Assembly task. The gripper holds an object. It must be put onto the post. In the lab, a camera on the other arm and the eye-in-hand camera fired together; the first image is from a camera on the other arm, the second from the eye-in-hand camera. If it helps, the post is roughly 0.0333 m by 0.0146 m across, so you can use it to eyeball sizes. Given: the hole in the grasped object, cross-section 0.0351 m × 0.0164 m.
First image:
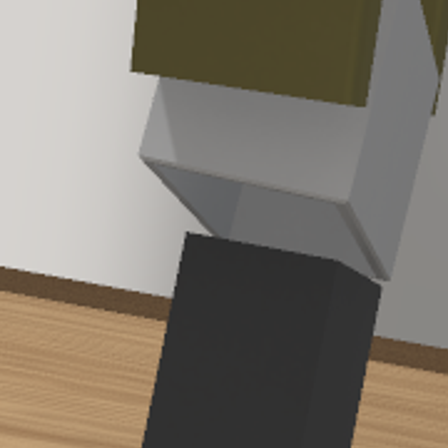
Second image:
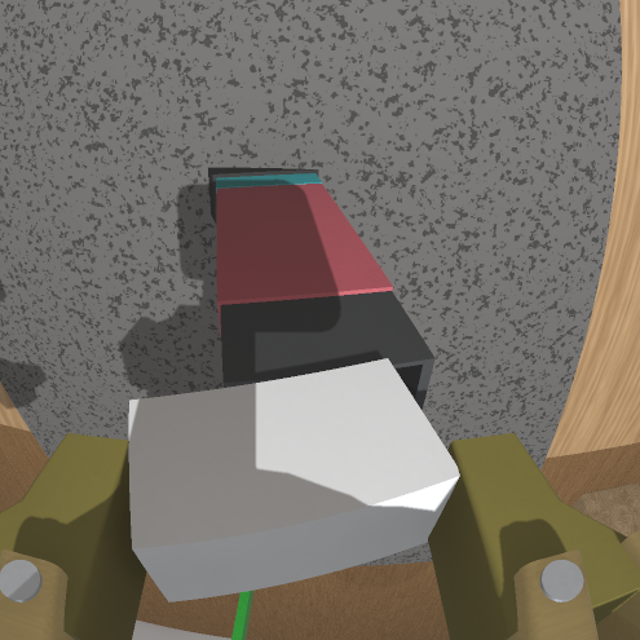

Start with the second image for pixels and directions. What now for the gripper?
Swing the object's back end 6 degrees left and 3 degrees toward the camera, pivoting on its leading end. Move the object 11 mm right and 2 mm away from the camera. Then push it straight on.
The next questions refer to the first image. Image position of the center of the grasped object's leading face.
(275,226)
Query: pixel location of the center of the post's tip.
(292,261)
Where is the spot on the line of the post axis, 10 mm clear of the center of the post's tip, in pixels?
(311,165)
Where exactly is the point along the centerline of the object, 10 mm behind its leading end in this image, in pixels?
(300,127)
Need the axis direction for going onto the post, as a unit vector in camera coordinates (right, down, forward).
[-0.20, 0.98, -0.10]
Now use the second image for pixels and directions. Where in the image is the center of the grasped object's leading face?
(265,423)
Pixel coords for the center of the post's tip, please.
(331,405)
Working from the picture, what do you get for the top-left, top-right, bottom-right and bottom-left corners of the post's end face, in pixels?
(223,382), (435,358), (419,419), (231,445)
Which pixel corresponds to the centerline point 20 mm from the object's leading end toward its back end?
(300,536)
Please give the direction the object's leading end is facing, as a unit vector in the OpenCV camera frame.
[-0.25, -0.46, 0.85]
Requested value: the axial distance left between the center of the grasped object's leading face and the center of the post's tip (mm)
2 mm
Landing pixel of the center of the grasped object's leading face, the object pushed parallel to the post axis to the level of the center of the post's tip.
(263,412)
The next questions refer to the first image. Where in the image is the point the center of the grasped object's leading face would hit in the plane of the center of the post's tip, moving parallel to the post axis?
(270,250)
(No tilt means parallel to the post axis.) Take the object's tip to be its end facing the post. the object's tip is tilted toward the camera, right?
yes
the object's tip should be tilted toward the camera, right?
no
